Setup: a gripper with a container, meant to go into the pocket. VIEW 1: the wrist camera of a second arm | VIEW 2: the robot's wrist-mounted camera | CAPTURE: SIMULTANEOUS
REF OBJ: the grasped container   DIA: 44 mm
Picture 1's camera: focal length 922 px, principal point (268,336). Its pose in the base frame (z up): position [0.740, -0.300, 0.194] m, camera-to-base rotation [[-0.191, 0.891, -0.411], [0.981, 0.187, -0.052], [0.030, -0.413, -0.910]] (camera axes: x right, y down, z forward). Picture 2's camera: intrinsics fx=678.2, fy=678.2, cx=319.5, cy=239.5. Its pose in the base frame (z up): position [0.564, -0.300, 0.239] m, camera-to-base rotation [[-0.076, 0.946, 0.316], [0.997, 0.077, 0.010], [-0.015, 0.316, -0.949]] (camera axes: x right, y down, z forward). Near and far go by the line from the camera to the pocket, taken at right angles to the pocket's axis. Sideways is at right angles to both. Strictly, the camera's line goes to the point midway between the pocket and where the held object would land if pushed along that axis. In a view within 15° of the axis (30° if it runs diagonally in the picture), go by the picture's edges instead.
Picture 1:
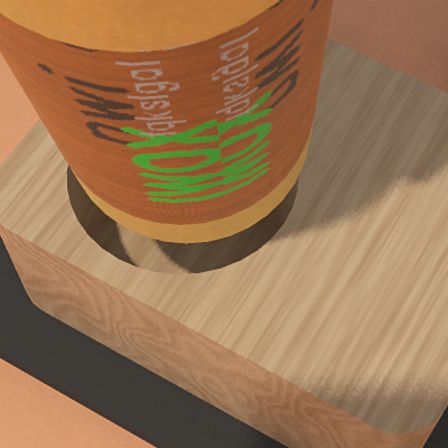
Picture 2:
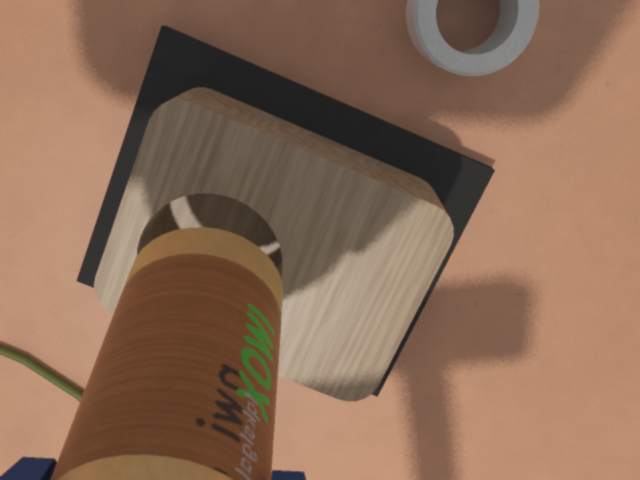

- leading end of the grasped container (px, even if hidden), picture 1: (188,127)
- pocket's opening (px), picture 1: (183,172)
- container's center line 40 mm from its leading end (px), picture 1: (168,20)
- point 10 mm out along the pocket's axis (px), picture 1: (180,141)
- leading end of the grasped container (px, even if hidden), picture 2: (207,286)
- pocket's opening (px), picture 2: (209,264)
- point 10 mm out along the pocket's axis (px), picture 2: (203,276)
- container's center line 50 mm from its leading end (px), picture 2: (178,422)
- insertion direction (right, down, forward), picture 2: [0.01, -0.32, 0.95]
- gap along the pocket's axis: 16 mm
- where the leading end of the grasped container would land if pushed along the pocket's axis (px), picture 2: (216,267)
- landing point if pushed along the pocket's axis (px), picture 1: (192,177)

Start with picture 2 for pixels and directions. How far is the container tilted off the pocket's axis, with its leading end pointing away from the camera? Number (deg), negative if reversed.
-14

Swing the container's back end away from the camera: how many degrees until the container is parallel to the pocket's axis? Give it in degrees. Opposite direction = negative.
-14

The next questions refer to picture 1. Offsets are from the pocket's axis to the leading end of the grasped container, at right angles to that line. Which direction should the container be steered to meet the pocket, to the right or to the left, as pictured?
It should be steered to the left.
